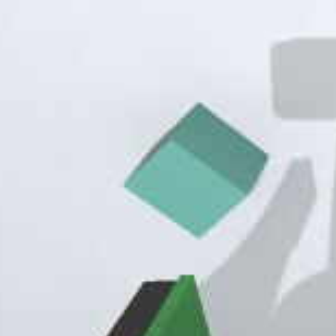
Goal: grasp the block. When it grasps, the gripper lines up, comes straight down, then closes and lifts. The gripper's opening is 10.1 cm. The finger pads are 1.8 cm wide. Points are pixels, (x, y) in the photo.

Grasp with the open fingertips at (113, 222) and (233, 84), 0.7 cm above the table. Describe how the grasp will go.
It's held firmly, and lifts cleanly.
